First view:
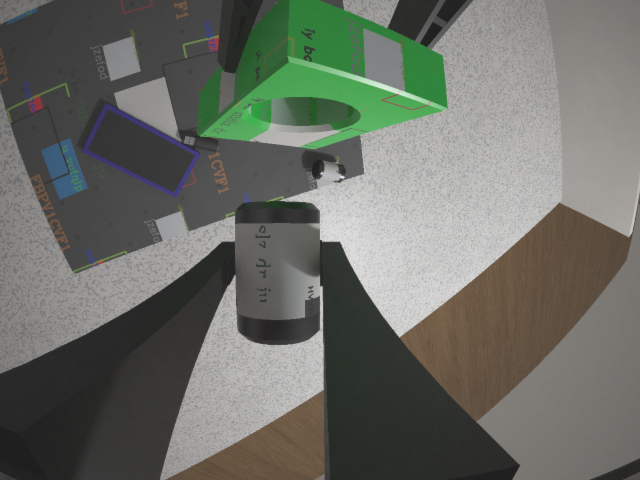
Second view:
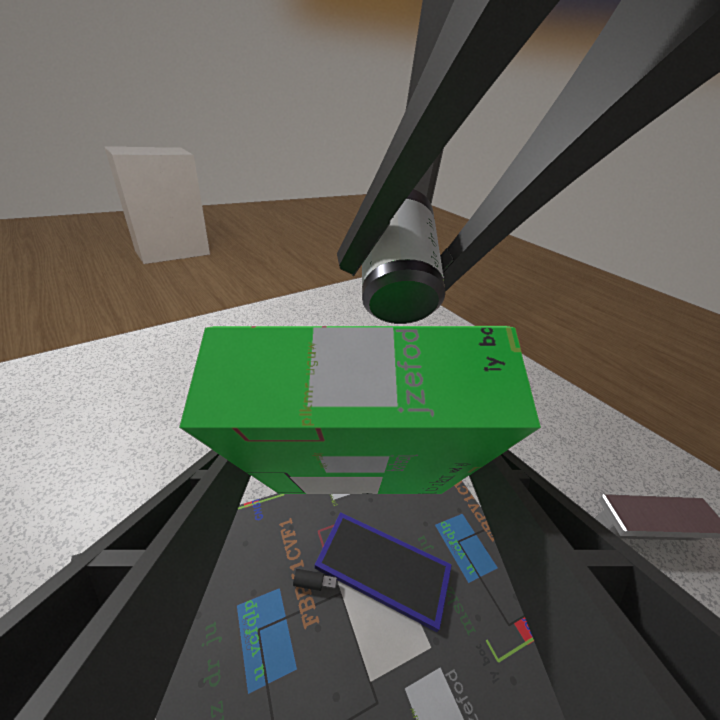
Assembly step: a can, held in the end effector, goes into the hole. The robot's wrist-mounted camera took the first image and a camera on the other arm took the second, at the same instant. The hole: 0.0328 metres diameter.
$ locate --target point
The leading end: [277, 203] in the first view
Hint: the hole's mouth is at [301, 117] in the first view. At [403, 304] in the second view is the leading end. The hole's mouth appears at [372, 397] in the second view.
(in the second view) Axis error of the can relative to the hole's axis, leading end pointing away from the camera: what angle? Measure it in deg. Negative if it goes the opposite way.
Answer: 0

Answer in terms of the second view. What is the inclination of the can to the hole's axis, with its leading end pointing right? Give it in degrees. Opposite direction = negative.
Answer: 0

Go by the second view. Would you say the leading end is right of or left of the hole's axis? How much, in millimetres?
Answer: 9.6 mm right

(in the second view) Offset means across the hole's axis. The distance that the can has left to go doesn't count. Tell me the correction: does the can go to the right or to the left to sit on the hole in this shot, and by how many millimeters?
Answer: To the left, 9.6 millimeters

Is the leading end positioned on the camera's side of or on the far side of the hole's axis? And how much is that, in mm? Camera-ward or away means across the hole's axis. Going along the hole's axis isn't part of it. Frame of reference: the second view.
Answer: 2.1 mm to the camera's side
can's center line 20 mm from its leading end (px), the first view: [277, 274]
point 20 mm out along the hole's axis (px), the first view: [300, 180]
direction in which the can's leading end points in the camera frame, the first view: [0.00, -1.00, -0.03]
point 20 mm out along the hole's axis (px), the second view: [371, 332]
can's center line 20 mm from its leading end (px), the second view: [399, 253]
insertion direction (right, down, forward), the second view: [0.00, 0.88, -0.48]
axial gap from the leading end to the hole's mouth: 27.5 mm
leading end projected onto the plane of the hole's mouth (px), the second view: [410, 393]
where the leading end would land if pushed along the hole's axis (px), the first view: [278, 110]

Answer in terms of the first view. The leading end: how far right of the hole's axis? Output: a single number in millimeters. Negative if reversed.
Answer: -6.7
